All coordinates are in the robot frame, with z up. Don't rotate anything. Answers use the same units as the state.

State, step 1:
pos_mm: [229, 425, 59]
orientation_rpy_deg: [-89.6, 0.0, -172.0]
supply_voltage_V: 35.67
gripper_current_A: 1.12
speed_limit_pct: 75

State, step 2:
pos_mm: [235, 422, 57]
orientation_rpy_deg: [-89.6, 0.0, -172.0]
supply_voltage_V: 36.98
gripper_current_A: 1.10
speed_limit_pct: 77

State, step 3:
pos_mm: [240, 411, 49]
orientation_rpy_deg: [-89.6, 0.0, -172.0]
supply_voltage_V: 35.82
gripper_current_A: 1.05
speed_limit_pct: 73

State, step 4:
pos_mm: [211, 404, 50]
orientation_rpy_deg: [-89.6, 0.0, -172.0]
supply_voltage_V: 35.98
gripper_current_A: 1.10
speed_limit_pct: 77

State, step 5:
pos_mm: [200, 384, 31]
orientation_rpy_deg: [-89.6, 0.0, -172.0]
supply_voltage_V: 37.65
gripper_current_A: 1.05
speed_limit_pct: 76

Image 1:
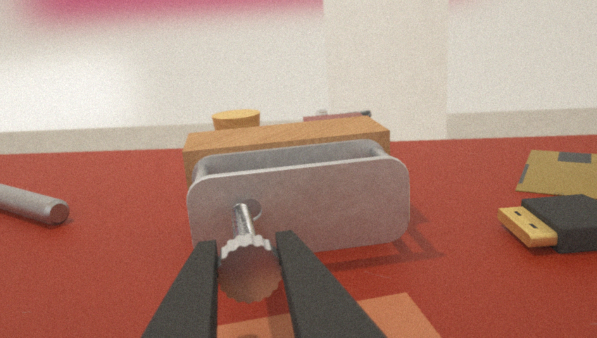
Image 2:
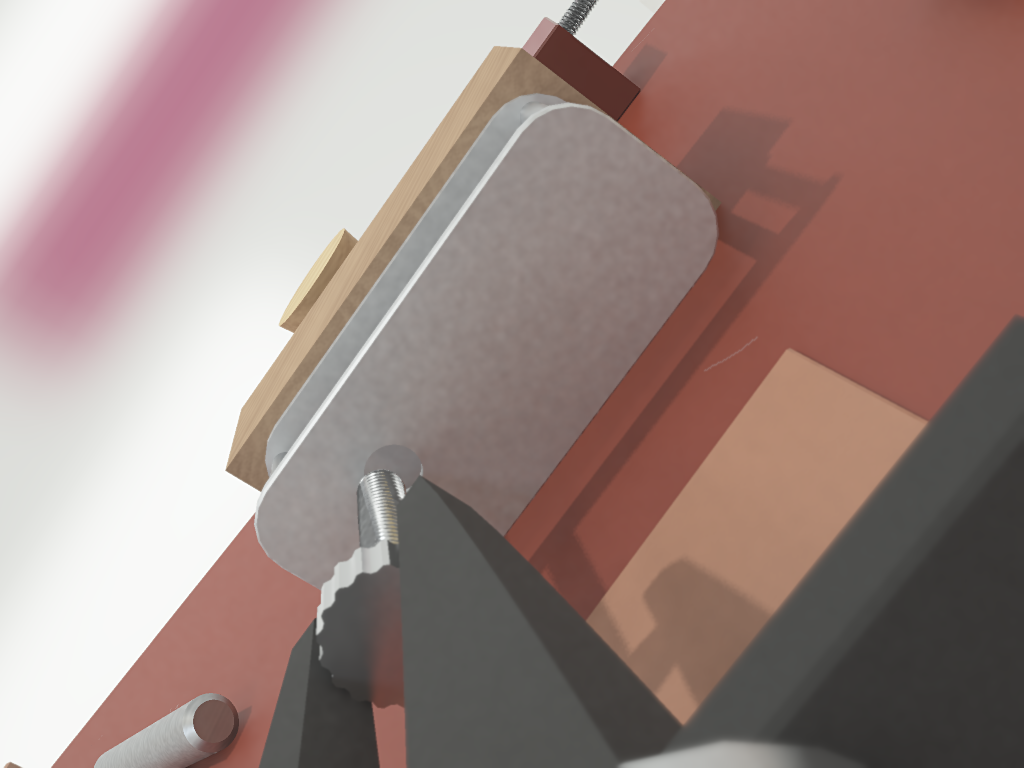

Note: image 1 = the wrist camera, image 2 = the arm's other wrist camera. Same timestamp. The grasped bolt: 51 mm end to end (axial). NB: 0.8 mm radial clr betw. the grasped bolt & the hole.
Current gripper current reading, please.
1.05 A
